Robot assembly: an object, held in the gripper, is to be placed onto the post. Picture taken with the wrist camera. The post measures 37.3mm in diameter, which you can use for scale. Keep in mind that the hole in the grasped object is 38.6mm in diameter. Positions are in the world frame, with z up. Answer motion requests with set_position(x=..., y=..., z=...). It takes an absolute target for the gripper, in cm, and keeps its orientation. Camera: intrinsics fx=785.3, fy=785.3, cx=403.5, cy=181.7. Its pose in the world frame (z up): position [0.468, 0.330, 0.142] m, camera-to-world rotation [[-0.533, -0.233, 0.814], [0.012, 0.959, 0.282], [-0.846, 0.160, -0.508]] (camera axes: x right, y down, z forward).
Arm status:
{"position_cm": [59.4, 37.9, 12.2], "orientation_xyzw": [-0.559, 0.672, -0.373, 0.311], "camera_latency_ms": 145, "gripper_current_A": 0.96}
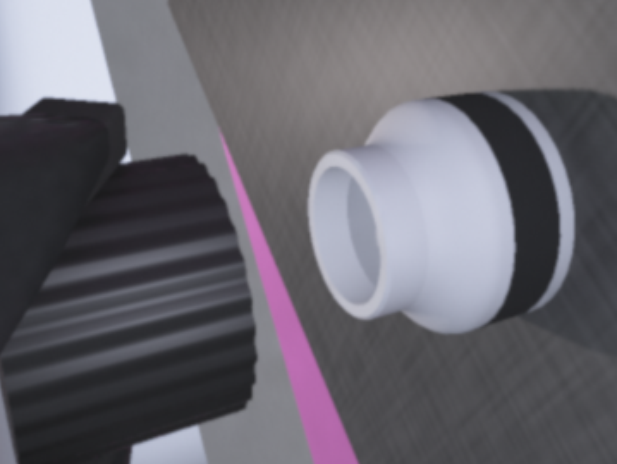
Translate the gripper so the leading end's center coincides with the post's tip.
set_position(x=62.0, y=38.7, z=8.4)

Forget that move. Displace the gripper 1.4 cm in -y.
set_position(x=59.4, y=36.5, z=12.2)
